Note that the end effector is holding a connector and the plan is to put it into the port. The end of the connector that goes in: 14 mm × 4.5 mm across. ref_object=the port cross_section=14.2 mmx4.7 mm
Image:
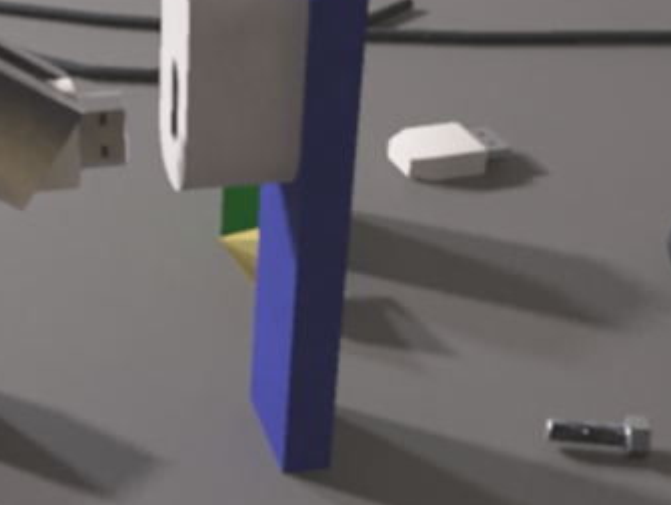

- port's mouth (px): (175, 101)
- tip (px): (125, 129)
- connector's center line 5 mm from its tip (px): (98, 131)
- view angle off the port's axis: 79 deg
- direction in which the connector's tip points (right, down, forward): [0.99, -0.09, 0.13]
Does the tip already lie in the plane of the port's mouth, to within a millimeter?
no
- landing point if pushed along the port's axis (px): (174, 125)
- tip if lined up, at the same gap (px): (124, 105)
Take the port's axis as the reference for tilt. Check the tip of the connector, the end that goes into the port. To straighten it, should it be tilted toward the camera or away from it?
Away from it
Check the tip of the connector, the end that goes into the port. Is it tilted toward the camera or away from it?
Toward the camera
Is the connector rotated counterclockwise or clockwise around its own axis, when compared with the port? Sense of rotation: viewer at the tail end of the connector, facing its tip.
counterclockwise
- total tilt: 3 deg
